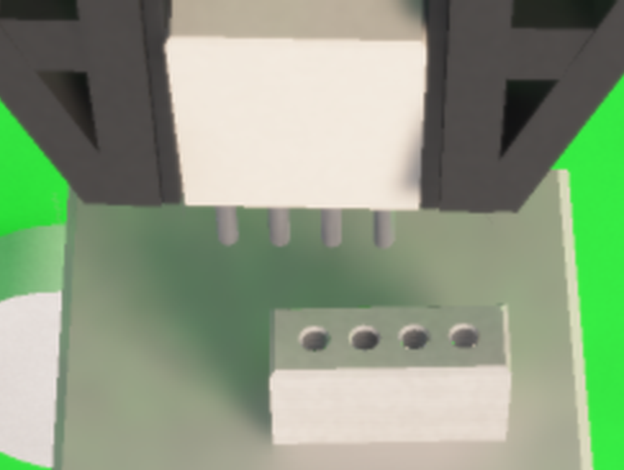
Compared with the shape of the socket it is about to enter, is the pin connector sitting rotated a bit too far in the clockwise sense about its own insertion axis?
Yes
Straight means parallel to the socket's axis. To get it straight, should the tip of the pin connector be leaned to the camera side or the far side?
Lean it 11° to the camera side.
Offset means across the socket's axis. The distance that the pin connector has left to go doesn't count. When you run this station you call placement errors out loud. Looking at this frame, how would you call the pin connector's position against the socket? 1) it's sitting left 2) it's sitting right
1
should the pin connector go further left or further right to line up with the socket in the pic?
further right
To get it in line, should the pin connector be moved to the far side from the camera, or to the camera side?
To the camera side, 2.2 mm.
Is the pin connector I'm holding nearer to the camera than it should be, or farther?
It's farther than it should be.
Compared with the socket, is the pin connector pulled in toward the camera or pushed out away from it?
Pushed out
